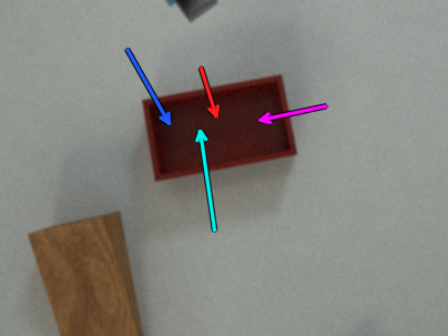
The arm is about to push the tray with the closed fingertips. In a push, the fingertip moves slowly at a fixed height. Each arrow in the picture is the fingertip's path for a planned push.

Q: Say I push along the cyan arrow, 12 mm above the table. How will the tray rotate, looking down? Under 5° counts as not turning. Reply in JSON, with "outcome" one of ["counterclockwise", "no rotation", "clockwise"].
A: {"outcome": "clockwise"}
